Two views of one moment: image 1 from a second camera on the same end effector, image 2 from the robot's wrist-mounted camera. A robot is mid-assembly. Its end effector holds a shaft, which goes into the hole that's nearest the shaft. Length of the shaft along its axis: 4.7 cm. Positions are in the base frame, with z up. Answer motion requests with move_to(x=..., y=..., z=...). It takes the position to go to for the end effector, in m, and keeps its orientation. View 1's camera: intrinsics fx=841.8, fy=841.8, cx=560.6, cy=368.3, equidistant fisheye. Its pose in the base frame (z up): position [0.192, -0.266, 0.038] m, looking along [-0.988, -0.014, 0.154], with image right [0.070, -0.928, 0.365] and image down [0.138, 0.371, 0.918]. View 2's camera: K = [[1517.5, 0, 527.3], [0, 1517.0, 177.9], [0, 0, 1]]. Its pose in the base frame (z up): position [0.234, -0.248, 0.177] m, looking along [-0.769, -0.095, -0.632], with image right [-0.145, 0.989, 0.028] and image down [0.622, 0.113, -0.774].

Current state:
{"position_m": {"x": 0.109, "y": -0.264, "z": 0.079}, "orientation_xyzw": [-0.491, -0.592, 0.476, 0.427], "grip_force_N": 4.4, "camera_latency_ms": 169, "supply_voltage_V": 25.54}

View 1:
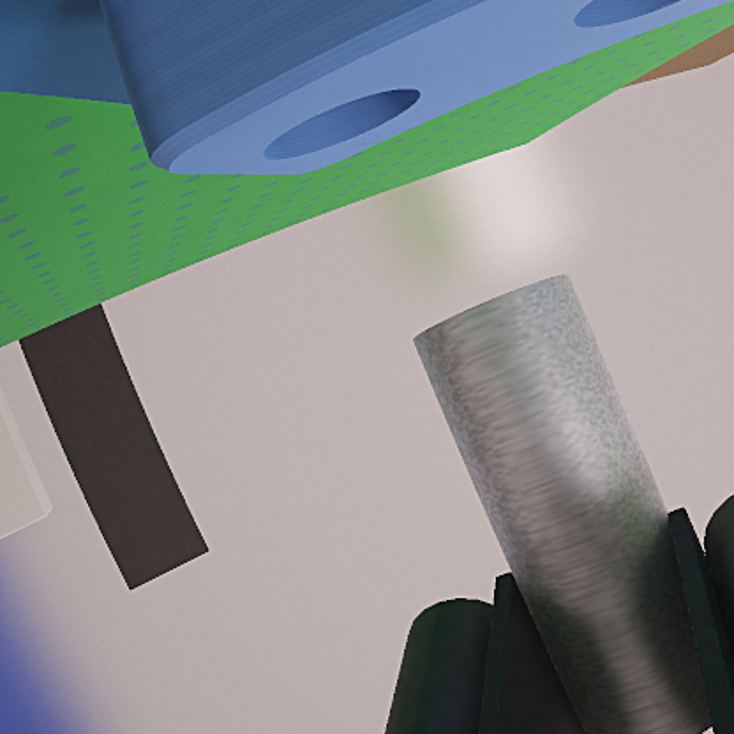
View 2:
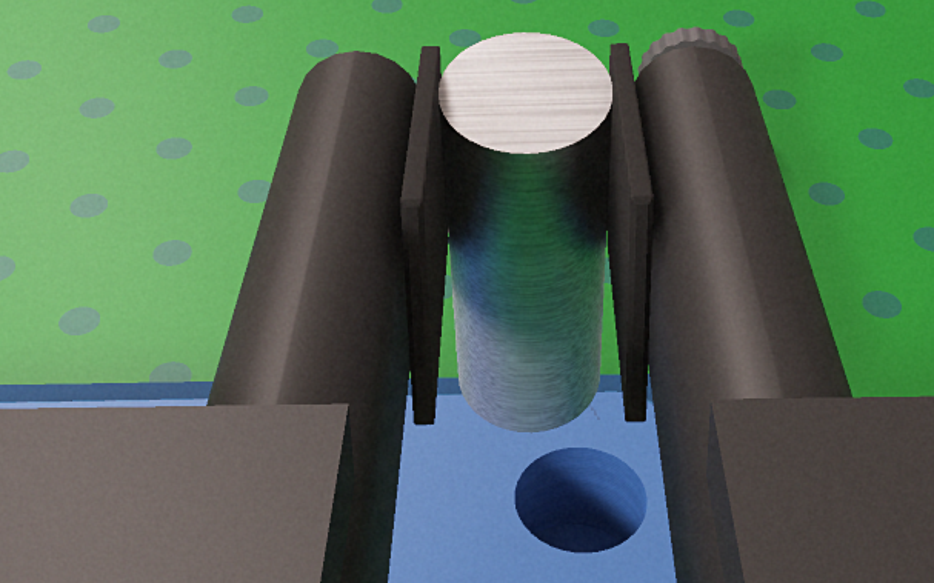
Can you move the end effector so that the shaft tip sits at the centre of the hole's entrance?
move_to(x=0.108, y=-0.257, z=0.056)
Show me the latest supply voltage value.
25.54 V
